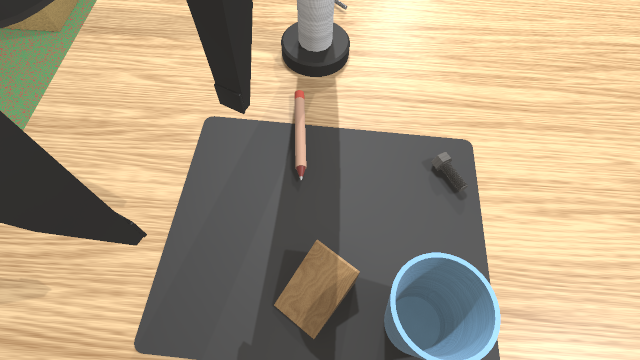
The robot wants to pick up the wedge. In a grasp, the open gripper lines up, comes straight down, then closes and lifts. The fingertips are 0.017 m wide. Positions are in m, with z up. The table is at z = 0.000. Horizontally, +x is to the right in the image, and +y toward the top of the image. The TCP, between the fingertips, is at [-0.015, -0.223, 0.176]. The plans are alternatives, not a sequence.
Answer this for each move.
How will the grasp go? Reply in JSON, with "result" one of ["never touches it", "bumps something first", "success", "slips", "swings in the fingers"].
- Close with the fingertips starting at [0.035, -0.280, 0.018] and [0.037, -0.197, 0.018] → {"result": "slips"}
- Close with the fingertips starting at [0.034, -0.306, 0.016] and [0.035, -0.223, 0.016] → {"result": "slips"}
